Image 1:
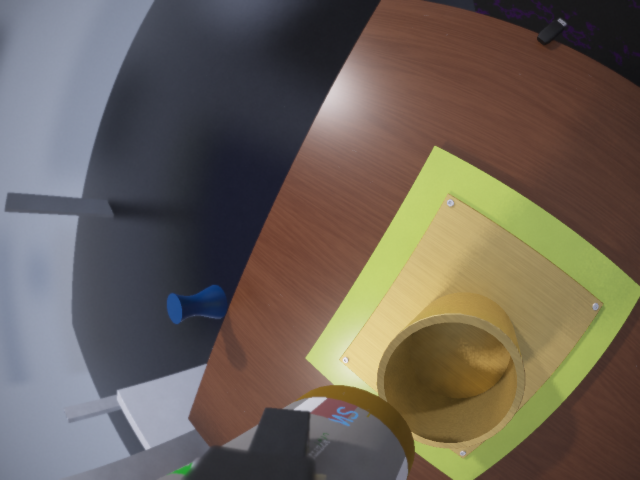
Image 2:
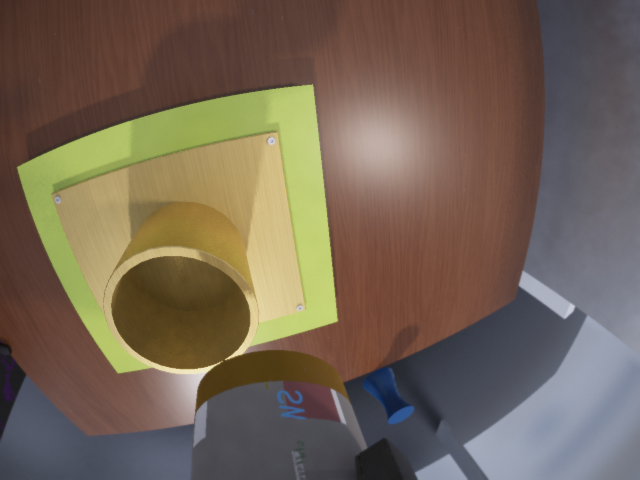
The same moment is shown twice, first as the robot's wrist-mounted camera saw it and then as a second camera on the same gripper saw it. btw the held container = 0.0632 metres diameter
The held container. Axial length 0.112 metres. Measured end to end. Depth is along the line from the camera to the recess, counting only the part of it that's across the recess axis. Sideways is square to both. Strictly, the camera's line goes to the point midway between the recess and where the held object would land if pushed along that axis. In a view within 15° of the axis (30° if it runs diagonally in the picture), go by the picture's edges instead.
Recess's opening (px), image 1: (448, 388)
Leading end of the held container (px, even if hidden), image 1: (348, 443)
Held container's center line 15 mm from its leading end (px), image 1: (334, 459)
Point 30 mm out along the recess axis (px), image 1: (437, 417)
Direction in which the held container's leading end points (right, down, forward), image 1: [0.45, 0.08, 0.89]
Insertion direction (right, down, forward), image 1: [0.53, 0.01, 0.85]
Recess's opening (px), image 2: (179, 321)
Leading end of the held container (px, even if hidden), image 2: (270, 397)
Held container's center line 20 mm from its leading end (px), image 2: (275, 435)
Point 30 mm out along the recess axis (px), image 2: (176, 365)
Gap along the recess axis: 40.9 mm
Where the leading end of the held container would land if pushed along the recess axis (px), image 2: (255, 336)
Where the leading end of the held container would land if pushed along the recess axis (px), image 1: (380, 404)

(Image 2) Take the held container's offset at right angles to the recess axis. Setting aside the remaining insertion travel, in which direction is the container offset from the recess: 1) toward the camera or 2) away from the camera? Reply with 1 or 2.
2

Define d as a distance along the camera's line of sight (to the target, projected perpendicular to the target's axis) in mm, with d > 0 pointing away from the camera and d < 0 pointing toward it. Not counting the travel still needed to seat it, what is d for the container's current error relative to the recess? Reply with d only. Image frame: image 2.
11.9

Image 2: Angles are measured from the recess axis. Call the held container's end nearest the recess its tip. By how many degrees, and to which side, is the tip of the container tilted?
6° to the right

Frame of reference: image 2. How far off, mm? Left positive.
-39.1 mm

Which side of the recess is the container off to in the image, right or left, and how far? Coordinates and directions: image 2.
Right, 39.1 mm
